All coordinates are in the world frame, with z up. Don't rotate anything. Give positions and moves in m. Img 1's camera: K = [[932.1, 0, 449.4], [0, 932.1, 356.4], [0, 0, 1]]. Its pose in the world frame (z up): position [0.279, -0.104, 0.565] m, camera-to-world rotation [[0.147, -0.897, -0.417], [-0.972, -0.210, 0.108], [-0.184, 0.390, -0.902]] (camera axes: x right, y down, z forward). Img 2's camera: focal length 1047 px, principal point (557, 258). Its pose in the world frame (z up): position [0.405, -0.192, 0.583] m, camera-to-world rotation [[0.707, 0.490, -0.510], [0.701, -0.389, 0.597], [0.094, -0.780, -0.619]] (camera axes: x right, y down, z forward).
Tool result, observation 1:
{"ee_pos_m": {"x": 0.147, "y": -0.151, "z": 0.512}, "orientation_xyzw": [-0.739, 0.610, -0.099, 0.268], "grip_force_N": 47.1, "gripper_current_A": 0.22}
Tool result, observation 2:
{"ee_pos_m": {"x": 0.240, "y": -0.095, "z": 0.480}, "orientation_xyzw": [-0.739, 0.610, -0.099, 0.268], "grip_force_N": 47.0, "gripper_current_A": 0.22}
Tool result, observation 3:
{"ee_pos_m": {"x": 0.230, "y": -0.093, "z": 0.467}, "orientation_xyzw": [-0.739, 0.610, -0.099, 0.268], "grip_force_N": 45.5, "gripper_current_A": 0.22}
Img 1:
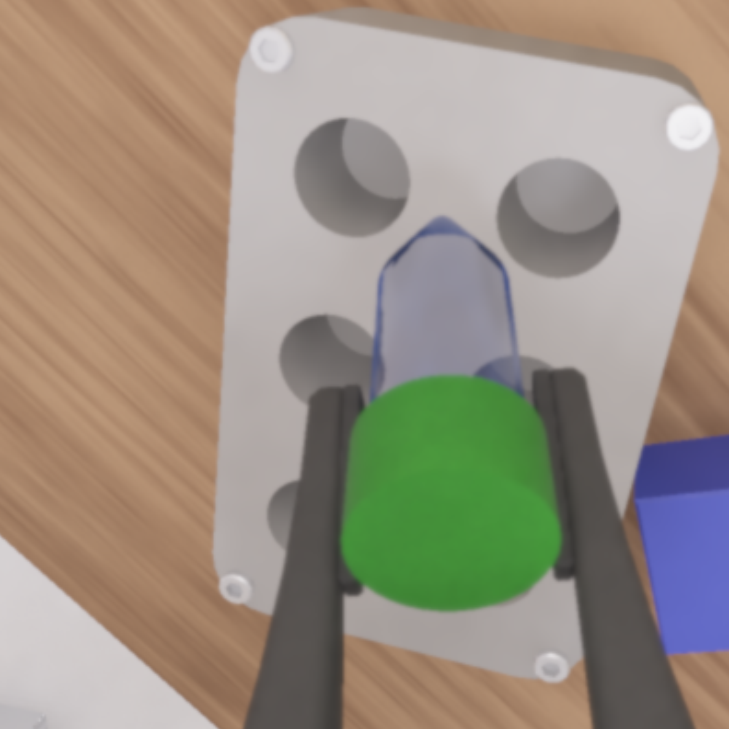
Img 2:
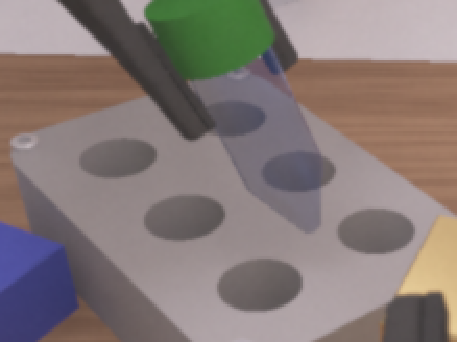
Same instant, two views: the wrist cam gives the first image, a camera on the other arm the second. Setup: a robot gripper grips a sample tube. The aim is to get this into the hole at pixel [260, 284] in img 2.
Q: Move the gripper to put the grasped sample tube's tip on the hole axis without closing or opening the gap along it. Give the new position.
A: {"x": 0.233, "y": -0.109, "z": 0.467}
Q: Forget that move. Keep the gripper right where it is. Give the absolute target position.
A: {"x": 0.230, "y": -0.093, "z": 0.467}
